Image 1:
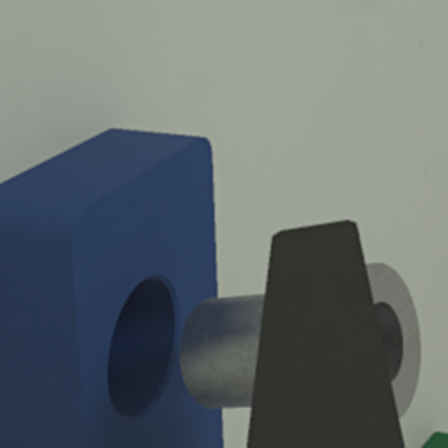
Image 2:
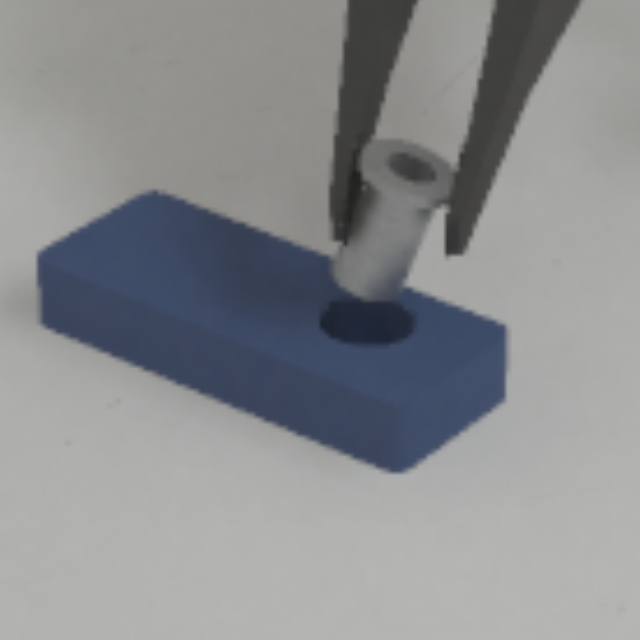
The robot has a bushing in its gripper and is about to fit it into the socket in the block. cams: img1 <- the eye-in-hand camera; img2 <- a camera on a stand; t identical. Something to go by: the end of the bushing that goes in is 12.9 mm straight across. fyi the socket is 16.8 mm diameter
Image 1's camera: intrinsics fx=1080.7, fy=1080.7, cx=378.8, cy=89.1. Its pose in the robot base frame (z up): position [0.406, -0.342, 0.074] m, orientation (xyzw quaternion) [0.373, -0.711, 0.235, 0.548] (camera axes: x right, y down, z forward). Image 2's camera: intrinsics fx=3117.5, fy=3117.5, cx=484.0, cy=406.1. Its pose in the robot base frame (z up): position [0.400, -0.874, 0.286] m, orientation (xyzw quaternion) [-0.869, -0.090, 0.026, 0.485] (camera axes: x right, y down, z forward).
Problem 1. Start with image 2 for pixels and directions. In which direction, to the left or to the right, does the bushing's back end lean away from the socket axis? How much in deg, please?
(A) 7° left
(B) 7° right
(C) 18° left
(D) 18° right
D
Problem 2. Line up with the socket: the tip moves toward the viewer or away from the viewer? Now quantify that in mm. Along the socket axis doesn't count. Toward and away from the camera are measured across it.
Away, 1 mm
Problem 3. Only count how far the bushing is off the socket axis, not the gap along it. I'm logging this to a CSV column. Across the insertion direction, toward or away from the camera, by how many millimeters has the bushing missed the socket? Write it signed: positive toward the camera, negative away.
1
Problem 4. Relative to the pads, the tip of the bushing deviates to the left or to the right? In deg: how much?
Left, 18°
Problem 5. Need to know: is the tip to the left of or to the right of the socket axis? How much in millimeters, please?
0 mm
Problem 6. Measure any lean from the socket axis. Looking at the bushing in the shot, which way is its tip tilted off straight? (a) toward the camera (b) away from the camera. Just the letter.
b
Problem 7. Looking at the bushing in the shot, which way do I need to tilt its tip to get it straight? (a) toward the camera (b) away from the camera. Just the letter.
a
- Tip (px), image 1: (214, 352)
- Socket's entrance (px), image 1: (146, 347)
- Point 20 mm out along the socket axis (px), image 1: (299, 371)
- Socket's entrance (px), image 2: (367, 320)
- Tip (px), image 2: (366, 279)
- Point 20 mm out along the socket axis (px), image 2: (370, 219)
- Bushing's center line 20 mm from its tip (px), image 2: (404, 185)
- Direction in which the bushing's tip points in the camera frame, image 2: [-0.34, 0.77, 0.53]
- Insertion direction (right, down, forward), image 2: [-0.04, 0.85, 0.53]
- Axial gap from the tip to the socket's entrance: 9 mm
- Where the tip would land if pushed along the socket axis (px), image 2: (365, 322)
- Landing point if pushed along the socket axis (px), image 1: (149, 342)
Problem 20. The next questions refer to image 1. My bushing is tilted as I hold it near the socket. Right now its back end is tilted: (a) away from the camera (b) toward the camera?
b
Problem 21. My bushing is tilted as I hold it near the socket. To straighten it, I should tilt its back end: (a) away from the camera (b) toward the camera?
a
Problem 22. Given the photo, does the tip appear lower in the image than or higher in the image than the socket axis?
Higher
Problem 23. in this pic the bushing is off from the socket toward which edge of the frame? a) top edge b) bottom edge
a
